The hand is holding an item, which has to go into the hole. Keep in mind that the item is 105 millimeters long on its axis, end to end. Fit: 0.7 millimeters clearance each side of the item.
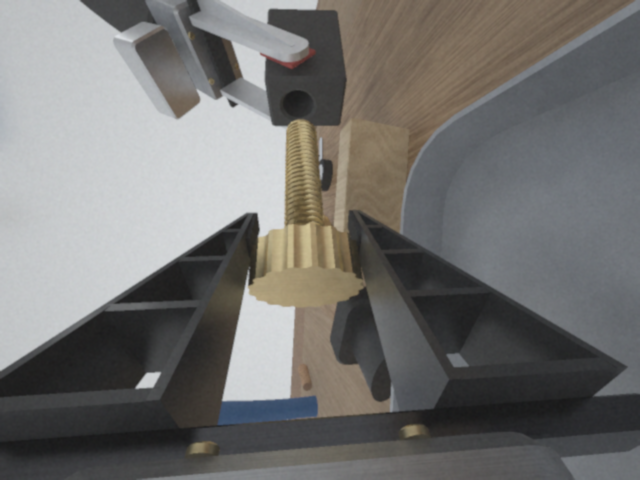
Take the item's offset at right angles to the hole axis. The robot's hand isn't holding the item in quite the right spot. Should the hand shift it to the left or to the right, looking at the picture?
It should shift it to the left.
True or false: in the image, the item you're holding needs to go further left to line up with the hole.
True
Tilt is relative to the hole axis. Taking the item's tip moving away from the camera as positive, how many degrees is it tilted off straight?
9°
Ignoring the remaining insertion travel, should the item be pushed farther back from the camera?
Yes.
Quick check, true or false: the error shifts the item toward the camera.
True
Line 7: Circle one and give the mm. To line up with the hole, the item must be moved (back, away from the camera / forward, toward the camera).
Back, away from the camera, 2.5 mm
